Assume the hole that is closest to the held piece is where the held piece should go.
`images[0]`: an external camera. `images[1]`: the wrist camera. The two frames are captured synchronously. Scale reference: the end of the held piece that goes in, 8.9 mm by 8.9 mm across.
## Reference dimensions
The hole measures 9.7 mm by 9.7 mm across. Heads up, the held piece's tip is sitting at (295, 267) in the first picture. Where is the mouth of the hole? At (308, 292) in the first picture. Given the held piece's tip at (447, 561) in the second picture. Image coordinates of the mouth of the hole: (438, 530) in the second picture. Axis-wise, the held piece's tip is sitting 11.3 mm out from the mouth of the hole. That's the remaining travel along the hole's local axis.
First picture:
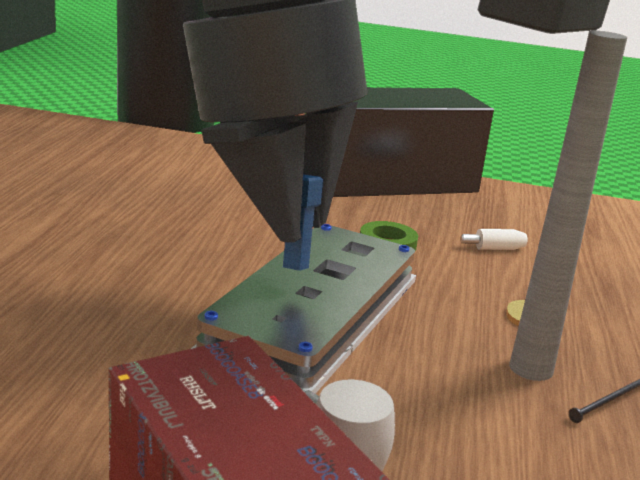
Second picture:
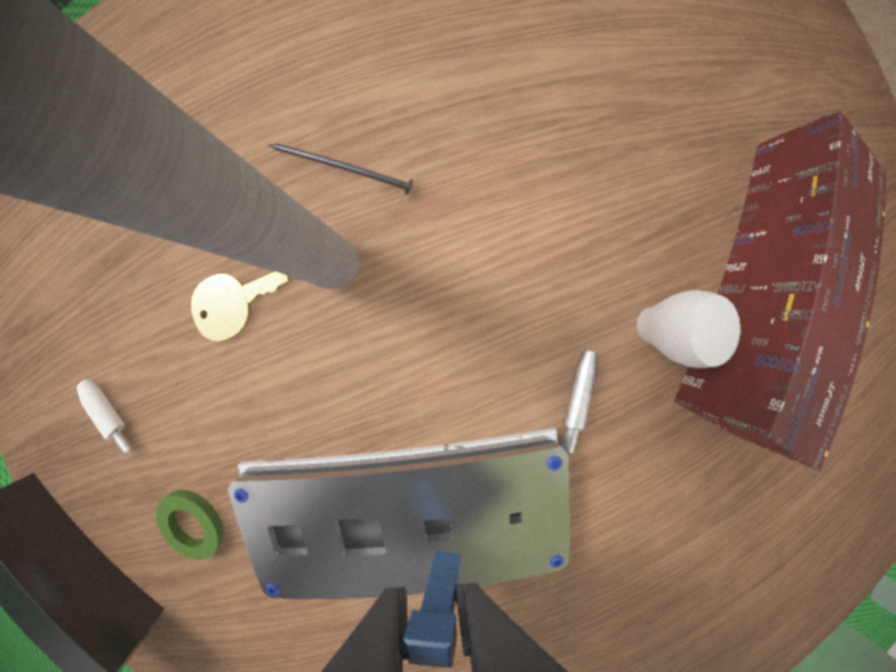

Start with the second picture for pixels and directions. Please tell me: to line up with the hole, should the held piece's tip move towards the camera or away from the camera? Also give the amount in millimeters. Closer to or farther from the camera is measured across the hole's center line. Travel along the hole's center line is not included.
6.7 mm towards
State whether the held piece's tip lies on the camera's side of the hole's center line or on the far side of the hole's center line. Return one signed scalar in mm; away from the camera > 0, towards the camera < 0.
+6.7
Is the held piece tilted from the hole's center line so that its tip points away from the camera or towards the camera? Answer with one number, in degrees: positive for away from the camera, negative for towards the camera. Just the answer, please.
-6.3
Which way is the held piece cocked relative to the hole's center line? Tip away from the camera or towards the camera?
towards
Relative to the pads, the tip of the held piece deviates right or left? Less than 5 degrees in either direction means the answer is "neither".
right
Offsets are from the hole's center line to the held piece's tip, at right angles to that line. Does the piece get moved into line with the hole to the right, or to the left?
left
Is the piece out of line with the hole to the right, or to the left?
right
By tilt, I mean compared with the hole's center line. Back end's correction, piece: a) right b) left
a
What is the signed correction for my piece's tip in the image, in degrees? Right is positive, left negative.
-12.3°
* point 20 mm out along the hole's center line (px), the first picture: (312, 252)
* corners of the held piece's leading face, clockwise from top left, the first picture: (282, 267), (292, 264), (309, 267), (299, 270)
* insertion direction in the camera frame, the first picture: [-0.09, 0.91, 0.41]
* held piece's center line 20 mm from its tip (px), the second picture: (439, 603)
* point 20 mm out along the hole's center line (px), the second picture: (441, 561)
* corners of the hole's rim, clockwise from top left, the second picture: (423, 520), (450, 517), (453, 539), (426, 542)
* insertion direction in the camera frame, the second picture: [-0.09, -0.07, 0.99]
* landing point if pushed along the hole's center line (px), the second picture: (445, 544)
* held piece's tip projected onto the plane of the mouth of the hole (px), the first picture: (293, 290)
